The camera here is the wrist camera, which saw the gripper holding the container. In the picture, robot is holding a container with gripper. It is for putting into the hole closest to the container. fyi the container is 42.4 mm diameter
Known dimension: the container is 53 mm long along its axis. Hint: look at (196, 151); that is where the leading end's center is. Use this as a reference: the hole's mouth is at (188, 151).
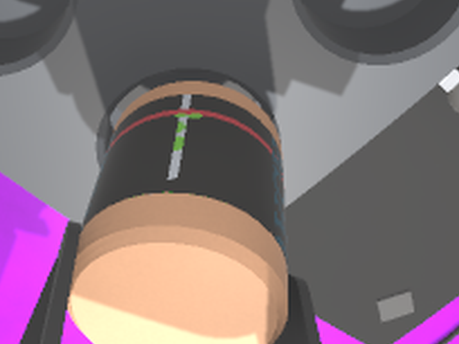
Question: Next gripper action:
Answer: Tilt the container's rear end 6° right, pivoting on its leading end. Move the container 2 mm left and 4 mm farther from the camera. Then guide it straight in.
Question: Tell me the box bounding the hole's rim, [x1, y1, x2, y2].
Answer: [103, 76, 272, 216]
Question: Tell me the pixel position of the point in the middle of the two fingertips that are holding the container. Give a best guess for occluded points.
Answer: (178, 265)
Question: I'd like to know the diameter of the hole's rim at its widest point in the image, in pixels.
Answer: 169 px
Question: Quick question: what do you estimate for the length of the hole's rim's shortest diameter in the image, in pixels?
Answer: 140 px
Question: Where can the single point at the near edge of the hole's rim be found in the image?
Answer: (185, 75)
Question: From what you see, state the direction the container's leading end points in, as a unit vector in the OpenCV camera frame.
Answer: [0.13, -0.54, 0.83]
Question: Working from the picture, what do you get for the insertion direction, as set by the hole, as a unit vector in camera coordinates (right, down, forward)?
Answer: [0.03, -0.52, 0.85]
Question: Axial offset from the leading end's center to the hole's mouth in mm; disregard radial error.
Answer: 6 mm
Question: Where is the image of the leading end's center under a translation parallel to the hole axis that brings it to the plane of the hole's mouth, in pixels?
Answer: (195, 138)
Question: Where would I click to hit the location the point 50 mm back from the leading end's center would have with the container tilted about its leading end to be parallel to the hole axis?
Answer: (203, 301)
